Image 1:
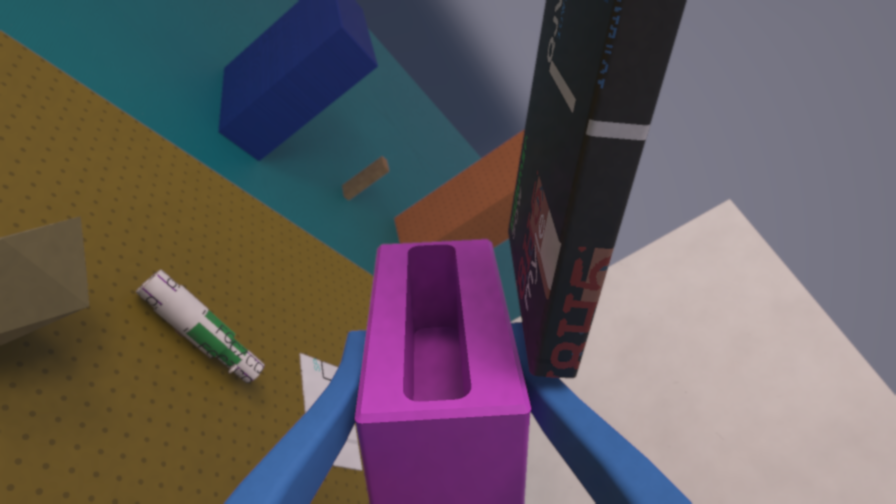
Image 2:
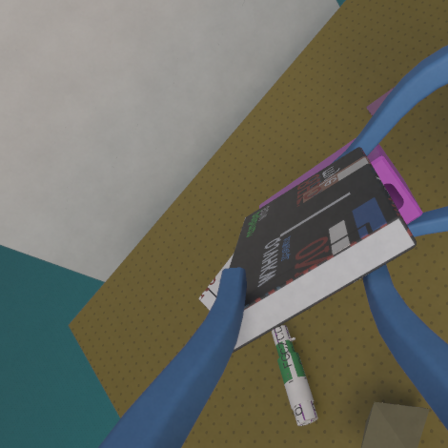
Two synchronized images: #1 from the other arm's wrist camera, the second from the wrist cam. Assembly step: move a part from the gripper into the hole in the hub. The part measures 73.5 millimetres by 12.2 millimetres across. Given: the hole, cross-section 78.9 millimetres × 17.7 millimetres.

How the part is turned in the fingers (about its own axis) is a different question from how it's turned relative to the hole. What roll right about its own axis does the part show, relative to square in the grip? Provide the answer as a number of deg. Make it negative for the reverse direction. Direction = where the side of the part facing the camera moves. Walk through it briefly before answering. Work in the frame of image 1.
Across its tip, its midline runs from (516, 289) to (555, 292)
Square in the fingers, that would run from (518, 283) to (554, 297)
So it's rolled about 30° right
Answer: 30
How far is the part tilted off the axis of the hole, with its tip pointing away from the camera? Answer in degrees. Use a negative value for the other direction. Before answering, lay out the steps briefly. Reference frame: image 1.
Tip at (536, 290)
50 mm back along its center line: (568, 136)
If it were straight, that would be at (545, 133)
The difference has a component of 2.2 px towards the camera
At about 1.3 px/mm, that's 2.2 / 1.3 = 1.7 mm
Its rear end leans asin(1.7 / 50) = 2° that way, so its tip points away from the camera
Answer: 2
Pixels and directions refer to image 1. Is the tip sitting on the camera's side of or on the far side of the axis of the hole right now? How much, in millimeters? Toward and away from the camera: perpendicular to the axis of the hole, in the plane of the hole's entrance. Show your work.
Image 1: tip at (536, 290), hole at (433, 307)
Image 2: tip at (307, 192), hole at (339, 231)
Let g be the gap along the axis, d the offset away from image 1's camera, and s the offset to the right in image 1
s ≈ 31.7 mm
In image 1 it looks 3.2 mm out along the axis: 0.81 g + 0.59 d - 0.07 s = 3.2
In image 2 it looks -12.6 mm across the axis (right is positive): -0.95 d - 0.31 s = -12.6
Solving: g = 4.6 mm, d = 2.9 mm
Answer: 2.9 mm to the far side
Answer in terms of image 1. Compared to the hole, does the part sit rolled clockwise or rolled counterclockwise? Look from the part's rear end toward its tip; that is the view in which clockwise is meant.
Clockwise
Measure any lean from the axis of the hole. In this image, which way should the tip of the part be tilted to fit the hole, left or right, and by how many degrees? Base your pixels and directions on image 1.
Right, 7 degrees
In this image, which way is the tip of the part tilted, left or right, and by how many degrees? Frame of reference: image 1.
Left, 7 degrees
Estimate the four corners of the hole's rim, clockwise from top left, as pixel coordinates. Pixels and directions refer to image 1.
(407, 246), (454, 243), (473, 398), (402, 402)
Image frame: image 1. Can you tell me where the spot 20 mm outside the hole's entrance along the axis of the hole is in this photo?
(430, 251)
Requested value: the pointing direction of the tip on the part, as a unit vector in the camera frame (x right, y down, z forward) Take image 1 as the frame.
[-0.08, 0.84, 0.54]
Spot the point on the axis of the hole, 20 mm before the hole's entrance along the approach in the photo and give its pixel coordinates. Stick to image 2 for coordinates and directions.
(342, 248)
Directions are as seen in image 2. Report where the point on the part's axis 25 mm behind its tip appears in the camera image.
(307, 206)
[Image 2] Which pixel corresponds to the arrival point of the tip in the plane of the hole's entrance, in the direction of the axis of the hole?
(306, 188)
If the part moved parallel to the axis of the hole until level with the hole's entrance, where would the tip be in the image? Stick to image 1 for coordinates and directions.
(535, 302)
